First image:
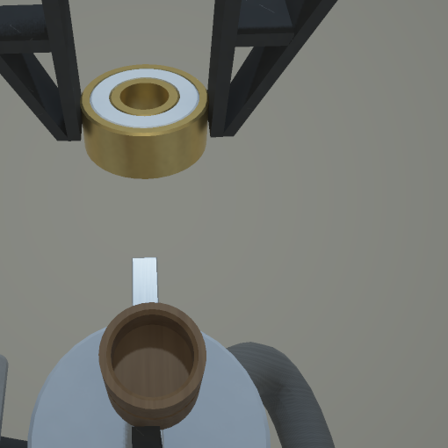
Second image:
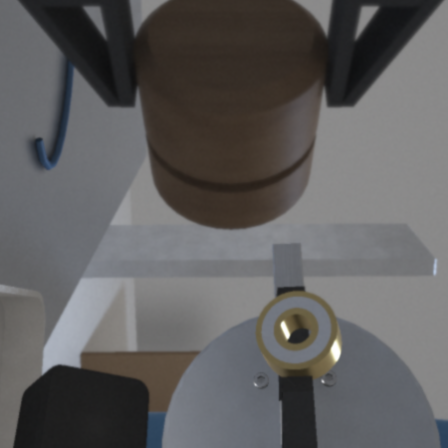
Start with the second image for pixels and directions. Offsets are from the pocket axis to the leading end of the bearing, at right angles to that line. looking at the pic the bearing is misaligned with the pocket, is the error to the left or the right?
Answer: to the right

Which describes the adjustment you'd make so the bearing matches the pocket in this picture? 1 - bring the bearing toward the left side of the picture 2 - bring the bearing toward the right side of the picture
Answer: 1

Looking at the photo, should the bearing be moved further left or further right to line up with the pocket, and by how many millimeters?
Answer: Further left, 13.6 mm

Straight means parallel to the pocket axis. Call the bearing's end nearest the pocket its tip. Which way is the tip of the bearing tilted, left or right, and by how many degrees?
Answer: Left, 15 degrees

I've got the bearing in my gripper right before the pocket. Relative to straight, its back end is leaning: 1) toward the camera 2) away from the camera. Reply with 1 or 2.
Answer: 2

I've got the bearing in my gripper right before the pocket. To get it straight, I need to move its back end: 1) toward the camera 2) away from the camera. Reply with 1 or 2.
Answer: 1
